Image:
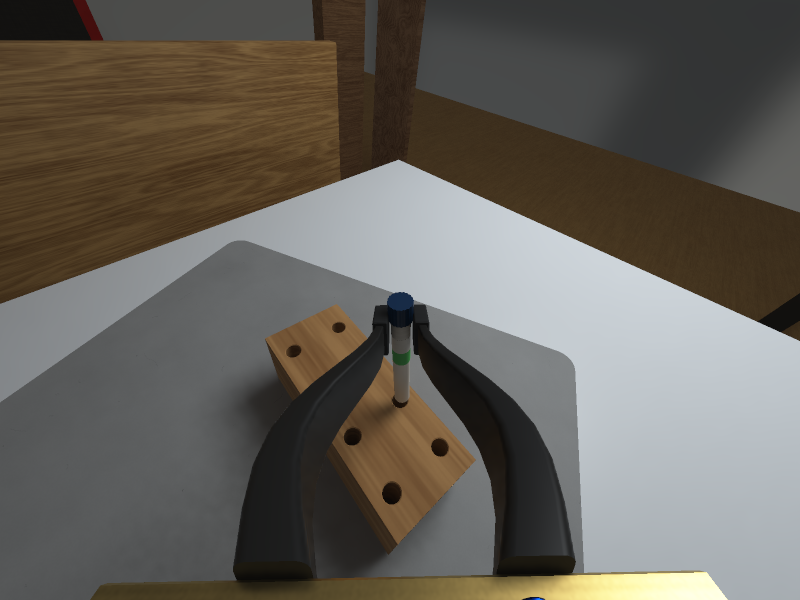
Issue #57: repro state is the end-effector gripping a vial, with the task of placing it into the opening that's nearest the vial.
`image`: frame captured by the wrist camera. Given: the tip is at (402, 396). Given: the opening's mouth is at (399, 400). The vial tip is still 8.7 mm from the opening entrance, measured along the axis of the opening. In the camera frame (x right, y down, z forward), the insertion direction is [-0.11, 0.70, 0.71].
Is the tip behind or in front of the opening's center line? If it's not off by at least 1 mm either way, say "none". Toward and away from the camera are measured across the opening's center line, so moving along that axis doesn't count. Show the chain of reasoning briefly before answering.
Tip at (402, 396), opening at (399, 400)
Gap along the axis ≈ 8.7 mm
Pushed straight in, it lands at (400, 402)
Its miss has a component of 2.7 px toward the viewer
Scale that way ≈ 1.53 px/mm
Offset = 2.7 / 1.53 = 1.8 mm
Answer: In front
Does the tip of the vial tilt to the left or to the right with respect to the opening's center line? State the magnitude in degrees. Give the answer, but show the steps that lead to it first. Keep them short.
Tip at (402, 396)
50 mm back along its center line: (401, 345)
If it were straight, that would be at (413, 348)
The difference has a component of 13.0 px to the left
At about 2.08 px/mm, that's 13.0 / 2.08 = 6.2 mm
Its upper end leans asin(6.2 / 50) = 7° that way, so its tip points to the right
Answer: Right, 7°
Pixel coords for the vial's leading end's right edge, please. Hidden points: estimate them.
(408, 397)
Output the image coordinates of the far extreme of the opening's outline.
(401, 393)
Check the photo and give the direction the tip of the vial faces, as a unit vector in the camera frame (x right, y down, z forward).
[0.01, 0.72, 0.69]
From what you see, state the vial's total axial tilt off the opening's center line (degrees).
7°
